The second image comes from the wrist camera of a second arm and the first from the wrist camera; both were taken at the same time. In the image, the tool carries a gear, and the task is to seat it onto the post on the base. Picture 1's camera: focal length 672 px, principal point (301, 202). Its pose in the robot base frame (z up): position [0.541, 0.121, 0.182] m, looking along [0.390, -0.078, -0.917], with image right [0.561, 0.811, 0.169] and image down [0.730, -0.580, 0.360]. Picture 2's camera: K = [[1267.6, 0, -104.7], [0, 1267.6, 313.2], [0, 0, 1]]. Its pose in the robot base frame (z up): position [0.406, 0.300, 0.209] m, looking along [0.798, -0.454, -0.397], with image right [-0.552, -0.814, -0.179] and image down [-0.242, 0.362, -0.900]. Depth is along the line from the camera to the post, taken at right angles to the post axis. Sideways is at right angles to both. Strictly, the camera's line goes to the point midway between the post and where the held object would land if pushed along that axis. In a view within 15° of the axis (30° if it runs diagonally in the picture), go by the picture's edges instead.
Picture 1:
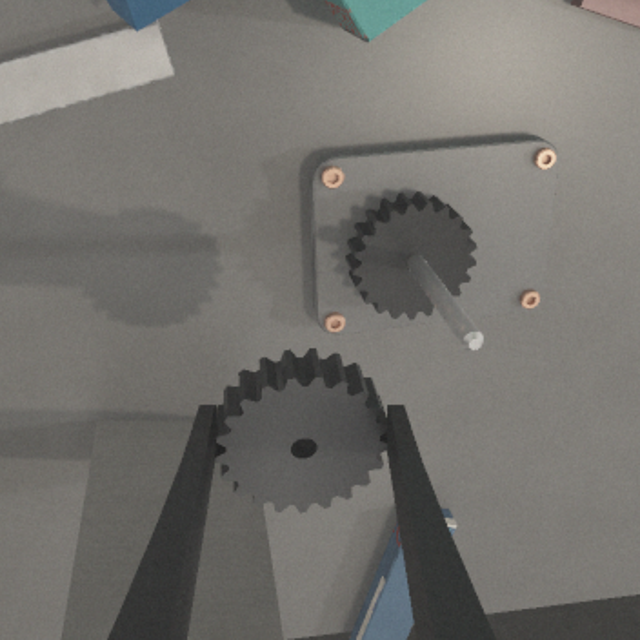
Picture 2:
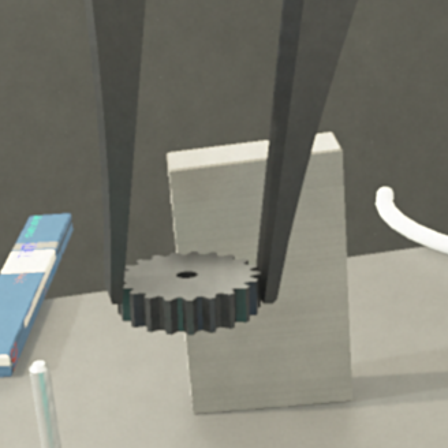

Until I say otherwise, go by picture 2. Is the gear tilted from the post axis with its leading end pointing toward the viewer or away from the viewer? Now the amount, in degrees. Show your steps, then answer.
If it were straight, the gear would be seen about 65° from end-on
It's seen about 68° from end-on
Its rear end leans 68 - 65 = 3° away from the viewer, so its leading end points toward the viewer
=> 3° toward
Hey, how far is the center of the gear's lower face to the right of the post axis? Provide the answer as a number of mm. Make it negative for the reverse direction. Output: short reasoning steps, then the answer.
Leading end at (188, 308), post at (38, 363)
Gap along the axis ≈ 3.3 mm
Pushed straight on, it lands at (189, 319)
Its miss has a component of 154.7 px to the right
Scale that way ≈ 3.81 px/mm
Offset = 154.7 / 3.81 = 40.6 mm
=> 40.6
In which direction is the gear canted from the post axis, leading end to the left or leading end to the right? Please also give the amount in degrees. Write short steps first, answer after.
Leading end at (188, 308)
10 mm back along its center line: (186, 273)
If it were straight, that would be at (184, 274)
The difference has a component of 2.1 px to the right
At about 3.86 px/mm, that's 2.1 / 3.86 = 0.5 mm
Its rear end leans asin(0.5 / 10) = 3° that way, so its leading end points to the left
=> 3° left
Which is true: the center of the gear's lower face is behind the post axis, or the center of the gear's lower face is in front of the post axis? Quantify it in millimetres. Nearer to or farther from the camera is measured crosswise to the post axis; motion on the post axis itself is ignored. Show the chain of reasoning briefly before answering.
Picture 2: leading end at (188, 308), post at (38, 363)
Picture 1: leading end at (299, 417), post at (475, 344)
Let g be the gap along the axis, d the offset away from picture 2's camera, and s the offset to the right in picture 2
s ≈ 40.6 mm
In picture 2 it looks 8.9 mm out along the axis: 0.89 g + 0.45 d - 0.03 s = 8.9
In picture 1 it looks -41.3 mm across the axis (right is positive): -0.65 d - 0.76 s = -41.3
Solving: g = 3.2 mm, d = 16.1 mm
=> 16.1 mm behind
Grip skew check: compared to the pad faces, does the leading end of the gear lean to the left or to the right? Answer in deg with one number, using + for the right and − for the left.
6
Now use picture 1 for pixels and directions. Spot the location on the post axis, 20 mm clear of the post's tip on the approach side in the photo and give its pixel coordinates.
(514, 398)
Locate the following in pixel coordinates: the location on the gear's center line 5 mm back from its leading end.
(301, 433)
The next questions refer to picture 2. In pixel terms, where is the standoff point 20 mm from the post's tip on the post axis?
(28, 294)
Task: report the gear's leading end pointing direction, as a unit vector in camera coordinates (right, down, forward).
[0.12, 0.93, 0.36]
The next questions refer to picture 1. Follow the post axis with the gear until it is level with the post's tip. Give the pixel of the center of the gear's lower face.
(296, 407)
